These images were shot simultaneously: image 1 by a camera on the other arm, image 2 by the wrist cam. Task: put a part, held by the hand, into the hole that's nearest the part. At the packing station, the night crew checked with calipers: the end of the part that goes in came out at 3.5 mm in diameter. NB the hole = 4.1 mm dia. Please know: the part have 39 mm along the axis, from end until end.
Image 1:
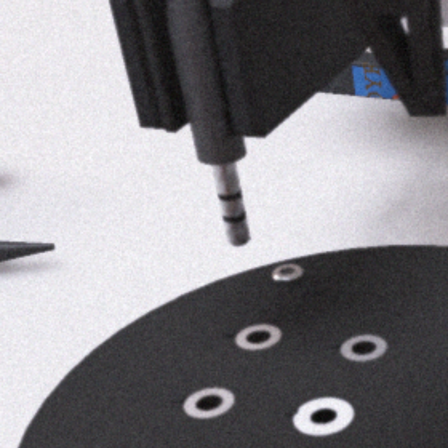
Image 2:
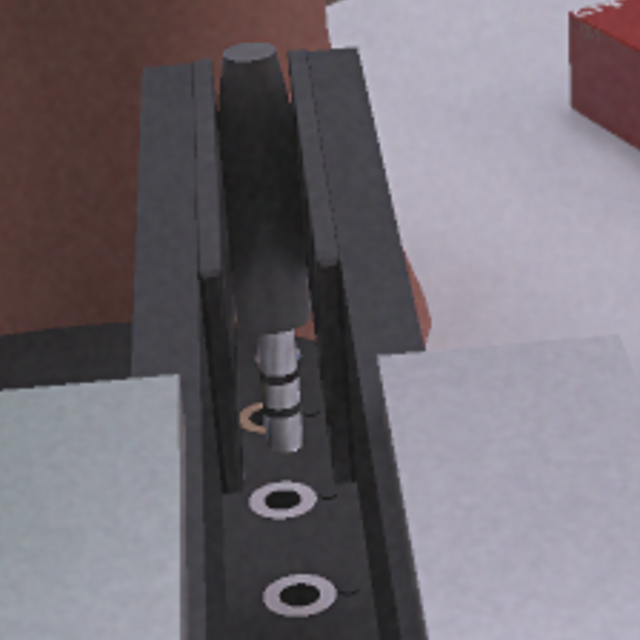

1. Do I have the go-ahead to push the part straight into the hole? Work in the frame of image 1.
Yes. It's lined up and straight, so slide it straight in.
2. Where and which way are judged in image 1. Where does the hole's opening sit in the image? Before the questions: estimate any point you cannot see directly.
[258, 337]
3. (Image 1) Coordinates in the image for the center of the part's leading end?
[239, 242]
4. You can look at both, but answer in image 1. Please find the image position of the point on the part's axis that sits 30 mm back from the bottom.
[199, 42]
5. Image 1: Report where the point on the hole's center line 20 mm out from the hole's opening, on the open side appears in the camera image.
[235, 224]
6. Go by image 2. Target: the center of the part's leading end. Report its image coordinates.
[285, 447]
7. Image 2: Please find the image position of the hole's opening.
[299, 595]
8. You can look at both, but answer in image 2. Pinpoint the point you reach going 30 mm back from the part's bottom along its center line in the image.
[258, 153]
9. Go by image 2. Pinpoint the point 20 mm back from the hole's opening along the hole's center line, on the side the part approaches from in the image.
[283, 419]
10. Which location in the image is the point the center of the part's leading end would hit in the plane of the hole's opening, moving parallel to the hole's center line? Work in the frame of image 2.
[299, 595]
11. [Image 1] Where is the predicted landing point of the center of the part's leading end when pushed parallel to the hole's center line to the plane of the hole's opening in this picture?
[259, 337]
